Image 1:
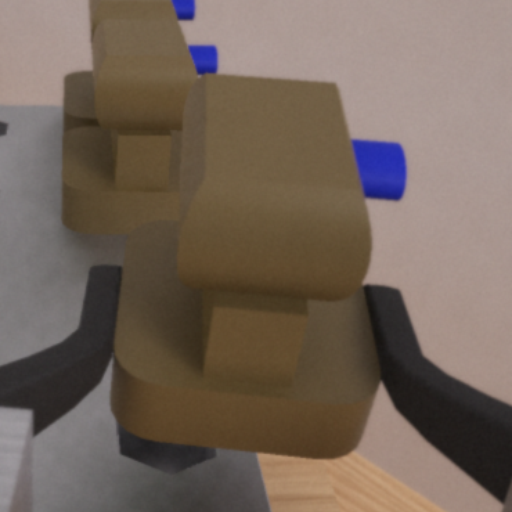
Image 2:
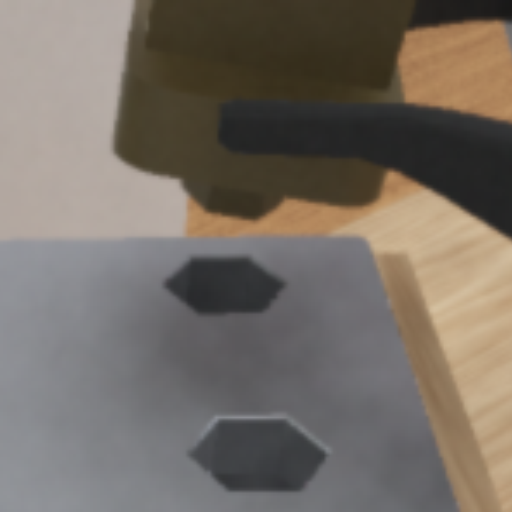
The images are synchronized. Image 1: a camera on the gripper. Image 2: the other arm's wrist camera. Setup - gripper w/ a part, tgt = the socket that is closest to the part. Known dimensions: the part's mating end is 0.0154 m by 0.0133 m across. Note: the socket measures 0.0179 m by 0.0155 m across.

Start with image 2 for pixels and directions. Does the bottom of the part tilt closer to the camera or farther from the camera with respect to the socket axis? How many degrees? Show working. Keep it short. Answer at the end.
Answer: If it were straight, the part would be seen about 64° from end-on
It's seen about 66° from end-on
Its tail end leans 66 - 64 = 2° farther from the camera, so its bottom points closer to the camera
Answer: closer, 2 deg
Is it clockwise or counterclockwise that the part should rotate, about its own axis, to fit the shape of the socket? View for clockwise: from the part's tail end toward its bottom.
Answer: counterclockwise
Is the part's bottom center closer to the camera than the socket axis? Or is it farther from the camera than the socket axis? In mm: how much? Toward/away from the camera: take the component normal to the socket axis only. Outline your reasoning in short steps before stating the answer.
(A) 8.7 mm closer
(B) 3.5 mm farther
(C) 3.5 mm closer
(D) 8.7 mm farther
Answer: Image 2: bottom at x=231, y=197, socket at x=225, y=283
Image 1: bottom at x=225, y=397, socket at x=166, y=434
Let g be the gap along the axis, d the offset away from image 2's camera, and s the offset to the right in image 2
s ≈ -0.5 mm
In image 2 it looks 11.9 mm out along the axis: 0.87 g + 0.48 d = 11.9
In image 1 it looks 8.7 mm across the axis (right is positive): 1.0 d - 0.01 s = 8.7
Solving: g = 8.9 mm, d = 8.7 mm
Answer: D
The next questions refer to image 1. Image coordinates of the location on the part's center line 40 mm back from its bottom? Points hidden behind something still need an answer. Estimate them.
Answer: x=264, y=186
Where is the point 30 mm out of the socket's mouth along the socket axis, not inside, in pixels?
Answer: x=179, y=278
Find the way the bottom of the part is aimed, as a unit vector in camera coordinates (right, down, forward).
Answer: [-0.02, 0.79, 0.61]
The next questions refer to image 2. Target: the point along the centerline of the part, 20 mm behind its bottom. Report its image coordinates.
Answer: x=266, y=52
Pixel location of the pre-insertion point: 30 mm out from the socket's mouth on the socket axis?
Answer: x=248, y=69
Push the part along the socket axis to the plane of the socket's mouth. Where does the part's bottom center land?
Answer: x=225, y=254
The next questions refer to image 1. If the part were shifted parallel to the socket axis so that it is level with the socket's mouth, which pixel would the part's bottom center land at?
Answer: x=219, y=439
